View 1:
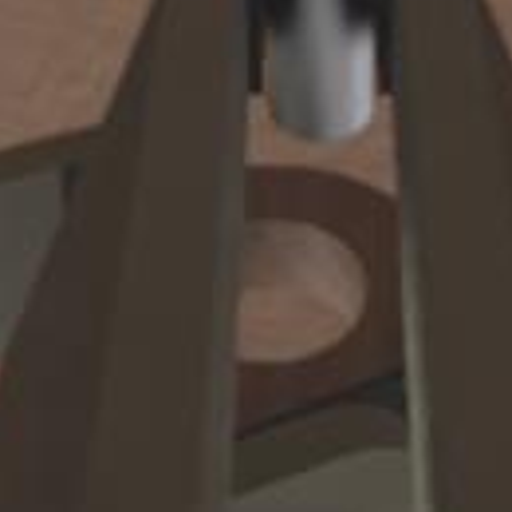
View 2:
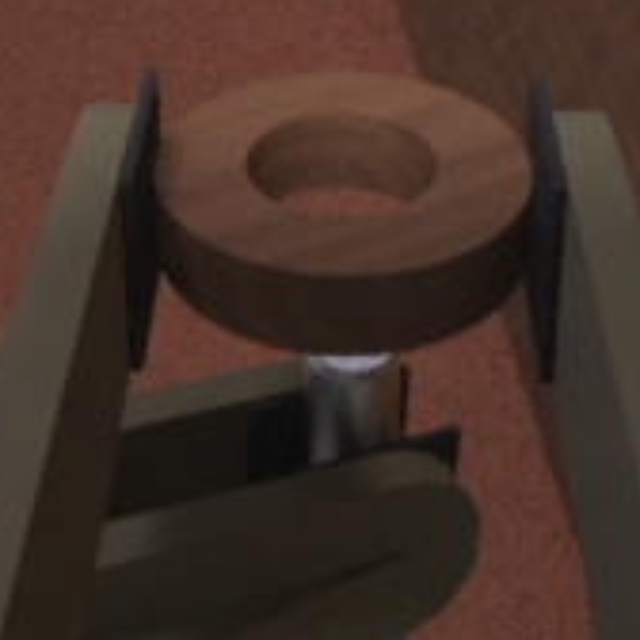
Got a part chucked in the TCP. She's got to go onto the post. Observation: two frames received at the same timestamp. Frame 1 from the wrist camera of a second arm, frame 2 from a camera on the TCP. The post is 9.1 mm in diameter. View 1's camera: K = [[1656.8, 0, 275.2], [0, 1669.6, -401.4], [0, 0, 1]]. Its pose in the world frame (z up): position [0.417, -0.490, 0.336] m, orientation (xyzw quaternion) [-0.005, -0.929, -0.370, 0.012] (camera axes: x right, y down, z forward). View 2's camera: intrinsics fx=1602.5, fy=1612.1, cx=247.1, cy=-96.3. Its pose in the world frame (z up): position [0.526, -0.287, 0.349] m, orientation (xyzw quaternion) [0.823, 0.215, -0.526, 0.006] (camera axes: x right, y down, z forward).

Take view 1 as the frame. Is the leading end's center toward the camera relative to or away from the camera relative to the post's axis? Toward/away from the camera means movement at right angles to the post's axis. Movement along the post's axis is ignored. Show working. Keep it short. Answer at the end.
View 1: leading end at (270, 287), post at (319, 113)
View 2: leading end at (341, 240), post at (352, 344)
Let g be the gap along the axis, d the offset away from view 1's camera, and s the offset to the right in view 1
s ≈ -4.4 mm
In view 1 it looks 14.6 mm out along the axis: 0.79 g - 0.61 d - 0.01 s = 14.6
In view 2 it looks -1.1 mm across the axis (right is positive): 0.9 d - 0.44 s = -1.1
Solving: g = 15.8 mm, d = -3.4 mm
=> toward
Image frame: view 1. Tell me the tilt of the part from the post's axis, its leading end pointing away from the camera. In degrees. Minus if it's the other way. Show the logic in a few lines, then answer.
Leading end at (270, 287)
10 mm back along its center line: (272, 375)
If it were straight, that would be at (271, 375)
The difference has a component of 0.0 px away from the camera
At about 8.76 px/mm, that's 0.0 / 8.76 = 0.0 mm
Its rear end leans asin(0.0 / 10) = 0° that way
=> 0
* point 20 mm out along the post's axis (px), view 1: (319, 296)
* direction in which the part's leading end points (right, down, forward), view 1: [-0.02, -0.94, -0.35]
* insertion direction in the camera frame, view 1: [-0.01, -0.94, -0.35]
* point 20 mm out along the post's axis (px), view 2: (354, 166)
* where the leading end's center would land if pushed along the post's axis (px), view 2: (340, 382)
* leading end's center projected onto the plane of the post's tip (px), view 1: (268, 139)
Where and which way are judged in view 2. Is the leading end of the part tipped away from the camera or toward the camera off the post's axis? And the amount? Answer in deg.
0 degrees
